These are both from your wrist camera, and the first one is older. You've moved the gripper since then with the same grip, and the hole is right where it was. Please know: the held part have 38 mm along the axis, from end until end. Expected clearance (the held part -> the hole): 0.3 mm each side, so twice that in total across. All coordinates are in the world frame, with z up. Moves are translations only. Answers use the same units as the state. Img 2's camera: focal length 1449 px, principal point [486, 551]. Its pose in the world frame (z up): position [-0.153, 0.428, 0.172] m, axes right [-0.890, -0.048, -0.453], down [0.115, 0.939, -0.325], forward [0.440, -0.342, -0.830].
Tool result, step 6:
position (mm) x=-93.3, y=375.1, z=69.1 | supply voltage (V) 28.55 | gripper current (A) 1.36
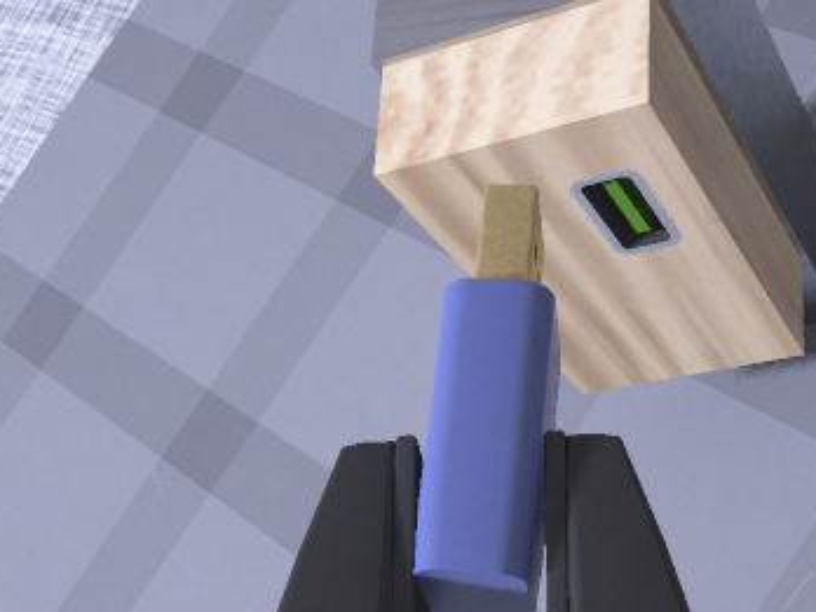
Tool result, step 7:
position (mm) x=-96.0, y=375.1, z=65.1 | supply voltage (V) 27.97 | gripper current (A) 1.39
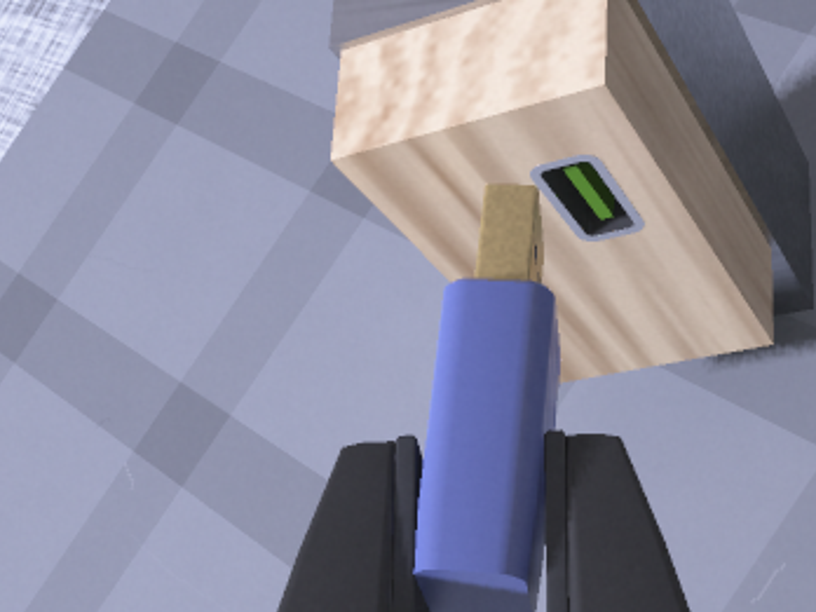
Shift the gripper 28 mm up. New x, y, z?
x=-96.0, y=375.1, z=93.1

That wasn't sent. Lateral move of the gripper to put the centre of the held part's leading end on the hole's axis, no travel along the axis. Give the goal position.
x=-98.3, y=375.1, z=53.3

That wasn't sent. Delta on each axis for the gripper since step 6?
x=-2.7, y=0.0, z=-4.0
